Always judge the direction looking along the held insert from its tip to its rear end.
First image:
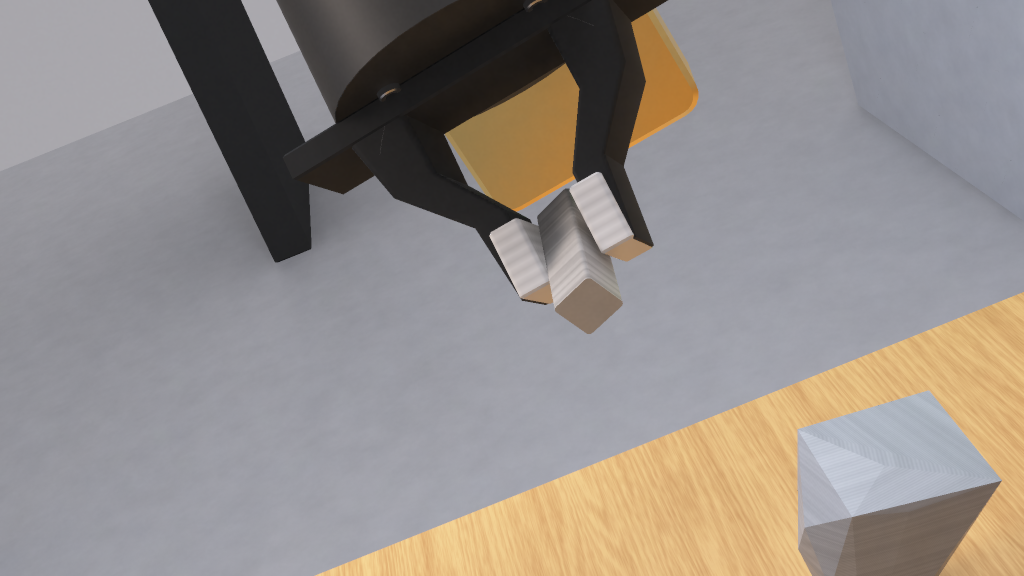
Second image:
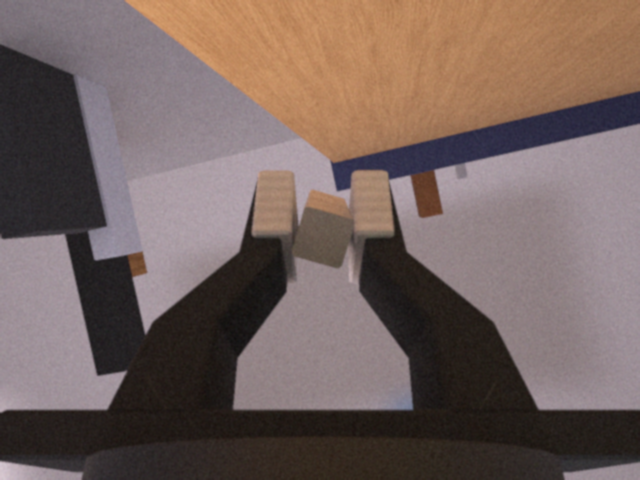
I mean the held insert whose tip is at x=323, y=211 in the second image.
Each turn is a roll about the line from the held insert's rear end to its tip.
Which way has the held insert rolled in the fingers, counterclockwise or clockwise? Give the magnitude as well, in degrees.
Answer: Counterclockwise, 16°
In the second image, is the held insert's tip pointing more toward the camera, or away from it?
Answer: Away
